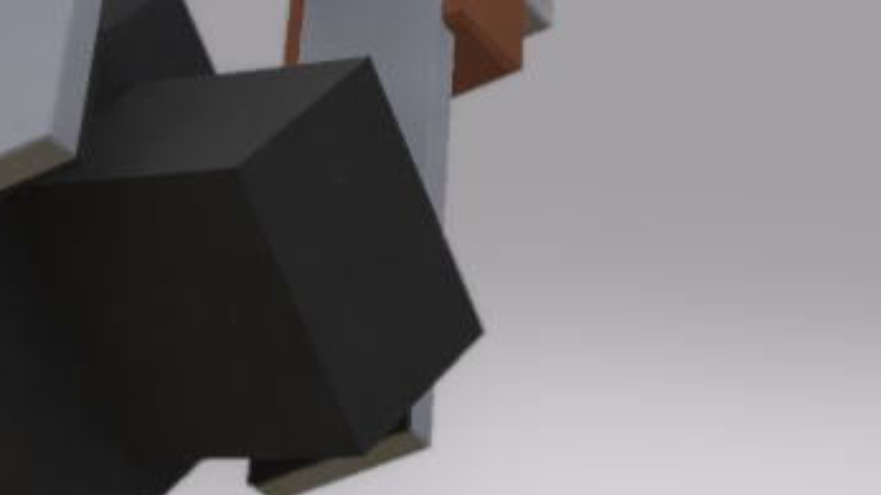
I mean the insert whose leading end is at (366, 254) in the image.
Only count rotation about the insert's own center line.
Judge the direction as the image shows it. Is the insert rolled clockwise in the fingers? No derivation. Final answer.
yes
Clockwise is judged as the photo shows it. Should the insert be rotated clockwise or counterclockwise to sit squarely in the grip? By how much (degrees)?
counterclockwise, 28°
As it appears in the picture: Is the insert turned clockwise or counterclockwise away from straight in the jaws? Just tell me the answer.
clockwise
